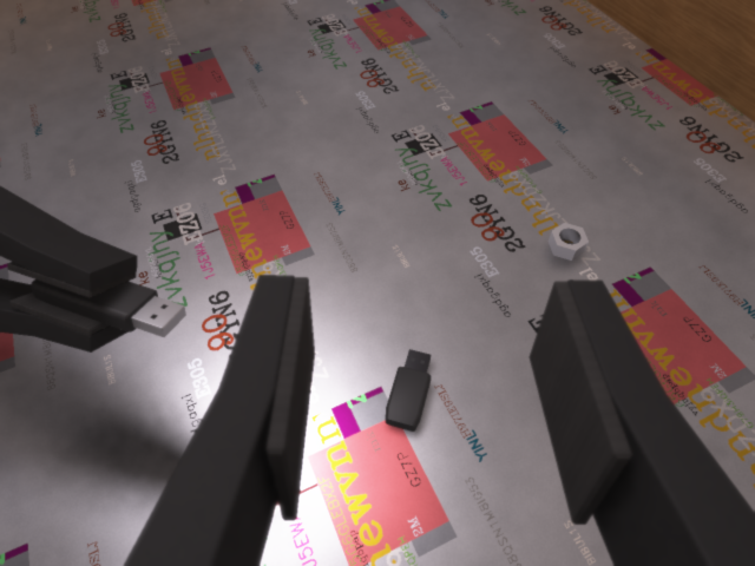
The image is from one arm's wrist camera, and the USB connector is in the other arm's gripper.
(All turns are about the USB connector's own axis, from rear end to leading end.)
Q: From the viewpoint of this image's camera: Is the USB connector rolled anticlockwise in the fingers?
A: yes
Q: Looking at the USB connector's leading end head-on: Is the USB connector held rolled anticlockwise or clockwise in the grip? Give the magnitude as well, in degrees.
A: 18° anticlockwise
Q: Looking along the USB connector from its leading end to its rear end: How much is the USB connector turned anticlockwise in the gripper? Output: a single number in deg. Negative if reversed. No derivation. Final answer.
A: 18
